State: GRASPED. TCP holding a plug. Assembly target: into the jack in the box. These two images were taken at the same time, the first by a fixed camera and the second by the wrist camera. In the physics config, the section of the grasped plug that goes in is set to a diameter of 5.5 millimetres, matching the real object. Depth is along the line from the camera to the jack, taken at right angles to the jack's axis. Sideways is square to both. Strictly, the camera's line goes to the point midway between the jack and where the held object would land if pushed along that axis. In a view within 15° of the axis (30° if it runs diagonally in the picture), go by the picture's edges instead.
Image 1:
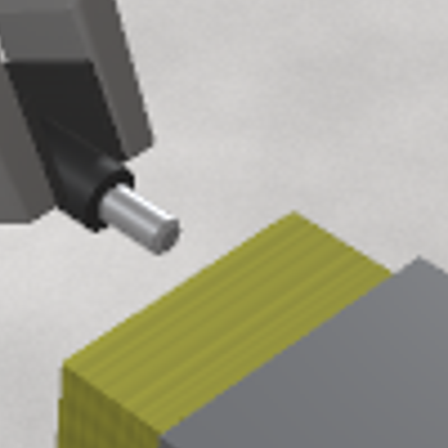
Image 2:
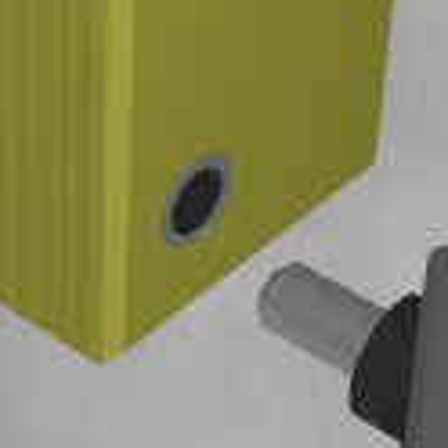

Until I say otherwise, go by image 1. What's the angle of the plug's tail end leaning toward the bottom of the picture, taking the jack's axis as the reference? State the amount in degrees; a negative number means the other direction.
0
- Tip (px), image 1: (170, 239)
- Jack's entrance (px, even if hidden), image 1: (218, 300)
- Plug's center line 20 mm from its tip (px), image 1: (61, 169)
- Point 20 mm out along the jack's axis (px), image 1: (107, 226)
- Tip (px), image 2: (274, 290)
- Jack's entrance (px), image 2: (197, 200)
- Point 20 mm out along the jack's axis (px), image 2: (394, 308)
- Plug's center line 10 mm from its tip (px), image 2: (377, 348)
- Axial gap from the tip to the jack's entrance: 10.5 mm
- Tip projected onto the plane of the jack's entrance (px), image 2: (173, 234)
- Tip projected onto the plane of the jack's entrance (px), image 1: (230, 278)
